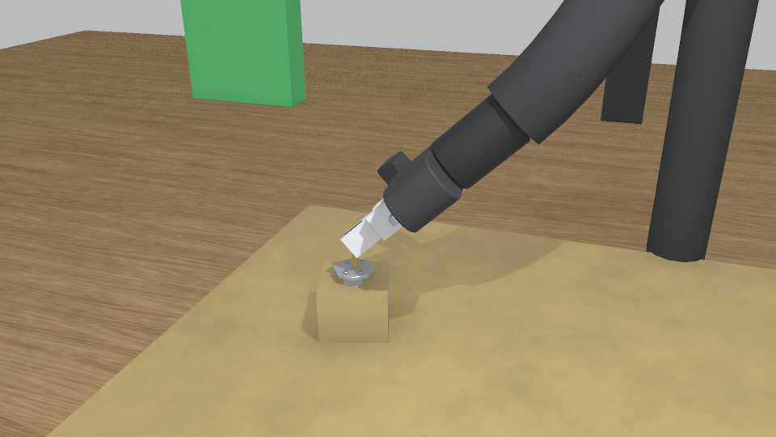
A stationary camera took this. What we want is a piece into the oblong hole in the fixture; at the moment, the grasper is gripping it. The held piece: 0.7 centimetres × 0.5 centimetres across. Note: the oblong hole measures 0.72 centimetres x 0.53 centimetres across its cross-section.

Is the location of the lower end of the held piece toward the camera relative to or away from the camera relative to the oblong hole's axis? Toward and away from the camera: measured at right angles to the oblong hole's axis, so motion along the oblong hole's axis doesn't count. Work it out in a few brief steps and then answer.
Bottom at [355, 266], oblong hole at [354, 266]
Gap along the axis ≈ 2.5 mm
Pushed straight in, it lands at [355, 268]
Its miss has a component of 1.7 px toward the camera
Scale that way ≈ 0.49 px/mm
Offset = 1.7 / 0.49 = 3.5 mm
=> toward
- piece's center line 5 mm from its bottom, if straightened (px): [355, 261]
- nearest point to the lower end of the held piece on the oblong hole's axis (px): [354, 264]
